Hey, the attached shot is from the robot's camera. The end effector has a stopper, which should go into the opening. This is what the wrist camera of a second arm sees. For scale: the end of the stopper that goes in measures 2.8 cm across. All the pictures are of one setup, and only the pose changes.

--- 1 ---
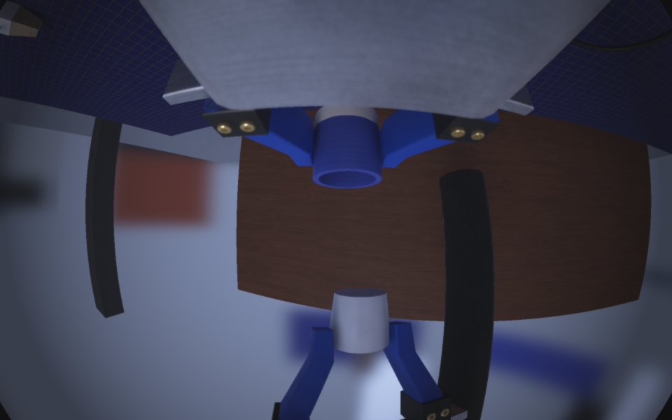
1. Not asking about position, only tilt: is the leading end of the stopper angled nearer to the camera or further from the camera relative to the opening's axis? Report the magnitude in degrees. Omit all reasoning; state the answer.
0 degrees
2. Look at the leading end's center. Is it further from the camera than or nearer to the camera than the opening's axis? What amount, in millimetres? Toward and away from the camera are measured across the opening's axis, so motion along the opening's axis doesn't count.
1.6 mm further
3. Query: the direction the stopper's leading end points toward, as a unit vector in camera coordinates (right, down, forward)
[0.01, -0.99, 0.17]
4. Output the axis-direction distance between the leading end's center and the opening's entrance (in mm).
54.5

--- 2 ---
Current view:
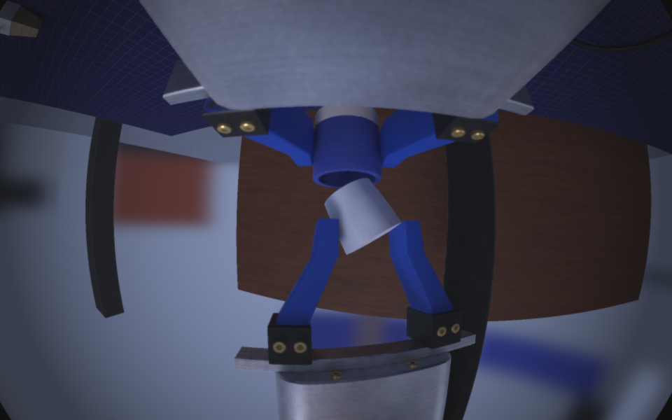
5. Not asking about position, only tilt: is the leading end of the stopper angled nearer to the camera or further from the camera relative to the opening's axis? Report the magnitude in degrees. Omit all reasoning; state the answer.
4 degrees further
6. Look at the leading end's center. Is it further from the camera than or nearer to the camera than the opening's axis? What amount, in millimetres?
0.1 mm nearer
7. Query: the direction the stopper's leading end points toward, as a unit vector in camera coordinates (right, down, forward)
[-0.48, -0.84, 0.24]
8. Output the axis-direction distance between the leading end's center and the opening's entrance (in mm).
6.6

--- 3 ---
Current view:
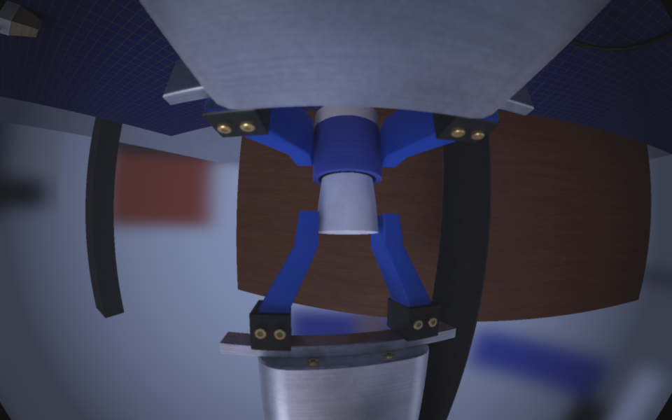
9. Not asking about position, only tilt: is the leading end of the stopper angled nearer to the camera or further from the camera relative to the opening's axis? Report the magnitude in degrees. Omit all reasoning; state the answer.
0 degrees
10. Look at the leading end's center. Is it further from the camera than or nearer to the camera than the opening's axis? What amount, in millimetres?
0.0 mm
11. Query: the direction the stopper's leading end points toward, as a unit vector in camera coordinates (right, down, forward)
[0.01, -0.99, 0.17]
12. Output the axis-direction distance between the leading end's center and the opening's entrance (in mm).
0.2

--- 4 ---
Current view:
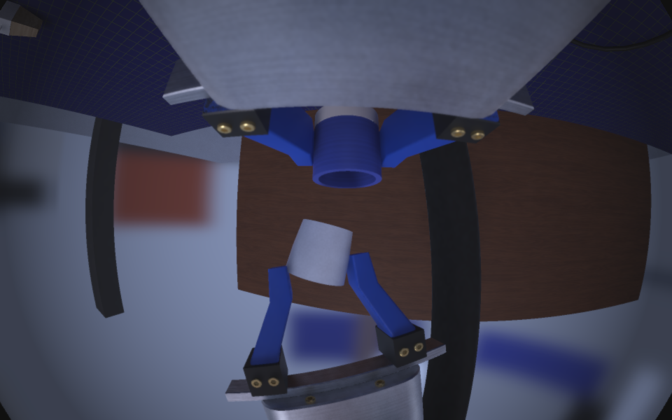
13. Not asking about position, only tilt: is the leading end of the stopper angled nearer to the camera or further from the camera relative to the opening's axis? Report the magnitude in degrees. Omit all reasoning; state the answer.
1 degree nearer
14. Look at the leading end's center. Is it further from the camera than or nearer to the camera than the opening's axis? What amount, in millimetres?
3.2 mm further
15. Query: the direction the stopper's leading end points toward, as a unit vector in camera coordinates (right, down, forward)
[0.25, -0.96, 0.15]
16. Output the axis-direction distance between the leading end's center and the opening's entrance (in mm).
22.5

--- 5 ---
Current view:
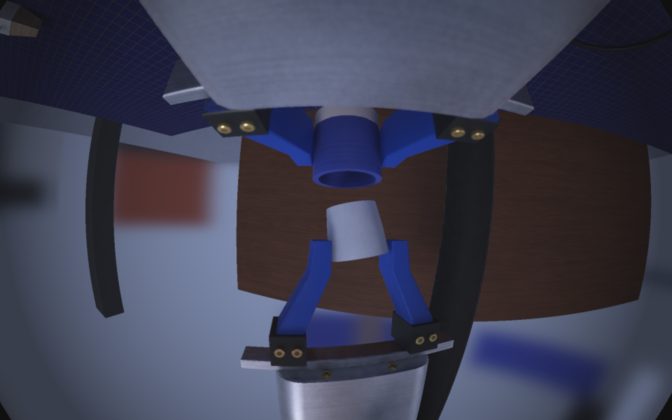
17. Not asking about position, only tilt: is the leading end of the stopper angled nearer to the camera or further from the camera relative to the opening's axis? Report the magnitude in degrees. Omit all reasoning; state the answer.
1 degree nearer
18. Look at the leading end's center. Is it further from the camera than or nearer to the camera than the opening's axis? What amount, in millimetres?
5.6 mm further
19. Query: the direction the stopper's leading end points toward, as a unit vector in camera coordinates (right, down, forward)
[-0.15, -0.98, 0.16]
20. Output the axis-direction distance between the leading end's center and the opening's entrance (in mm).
12.1

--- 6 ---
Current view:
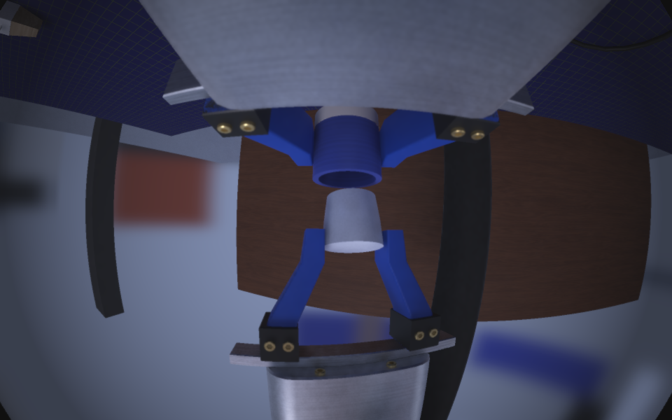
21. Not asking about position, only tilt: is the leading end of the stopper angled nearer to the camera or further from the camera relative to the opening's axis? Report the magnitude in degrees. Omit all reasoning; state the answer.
11 degrees further
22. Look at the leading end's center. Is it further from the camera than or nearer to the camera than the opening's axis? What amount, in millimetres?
7.2 mm further
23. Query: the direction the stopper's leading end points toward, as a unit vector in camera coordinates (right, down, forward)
[-0.01, -0.94, 0.35]
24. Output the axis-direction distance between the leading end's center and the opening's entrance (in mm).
7.7

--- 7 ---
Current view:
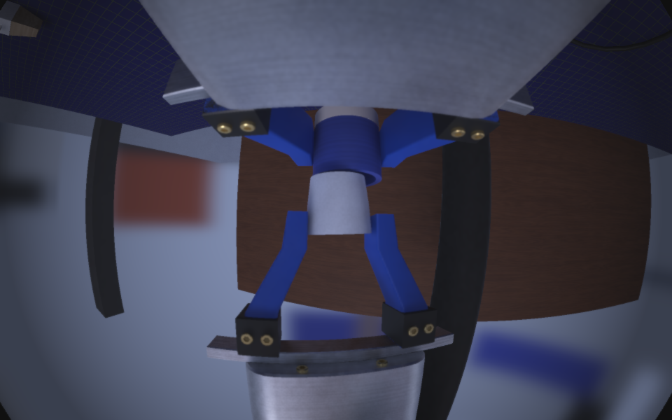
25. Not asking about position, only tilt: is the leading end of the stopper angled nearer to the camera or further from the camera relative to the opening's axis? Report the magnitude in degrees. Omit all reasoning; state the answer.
4 degrees nearer
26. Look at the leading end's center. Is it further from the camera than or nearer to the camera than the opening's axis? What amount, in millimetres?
6.9 mm nearer
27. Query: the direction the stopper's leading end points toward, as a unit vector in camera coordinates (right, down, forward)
[-0.02, -0.99, 0.10]
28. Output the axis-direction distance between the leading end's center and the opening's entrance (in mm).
1.1

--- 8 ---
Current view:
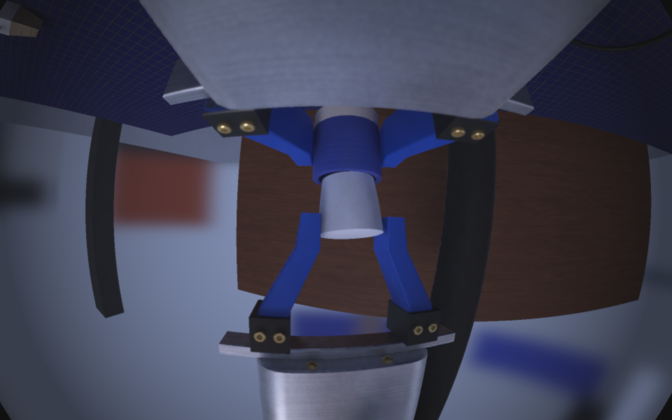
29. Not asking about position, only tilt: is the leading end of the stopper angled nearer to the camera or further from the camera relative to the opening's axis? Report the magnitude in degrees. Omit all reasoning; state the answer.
5 degrees further
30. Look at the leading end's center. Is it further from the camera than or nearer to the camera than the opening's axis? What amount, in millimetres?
2.1 mm nearer
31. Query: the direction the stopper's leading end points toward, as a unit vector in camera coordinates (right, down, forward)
[-0.04, -0.96, 0.26]
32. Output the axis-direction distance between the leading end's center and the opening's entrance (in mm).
1.4
